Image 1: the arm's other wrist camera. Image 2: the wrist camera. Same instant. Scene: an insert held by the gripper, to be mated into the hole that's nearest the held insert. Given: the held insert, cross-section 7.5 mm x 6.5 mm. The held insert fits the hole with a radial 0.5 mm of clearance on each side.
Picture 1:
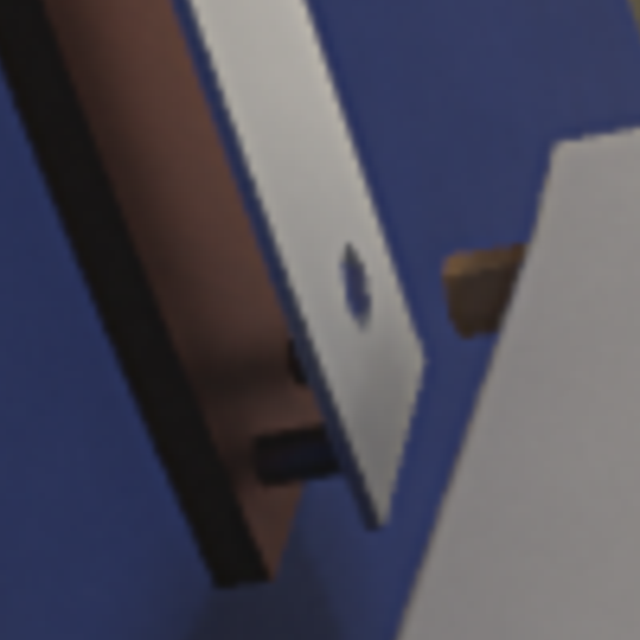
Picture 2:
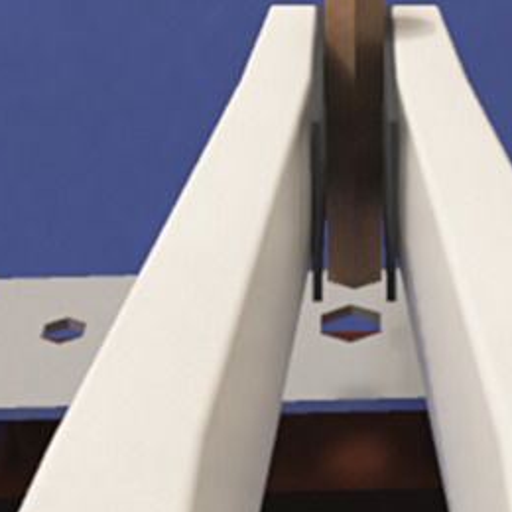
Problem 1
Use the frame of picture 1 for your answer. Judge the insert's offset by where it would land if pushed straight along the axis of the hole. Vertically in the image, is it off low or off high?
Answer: Low
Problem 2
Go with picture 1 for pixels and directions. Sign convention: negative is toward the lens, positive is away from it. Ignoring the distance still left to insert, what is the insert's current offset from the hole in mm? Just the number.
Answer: -3.1
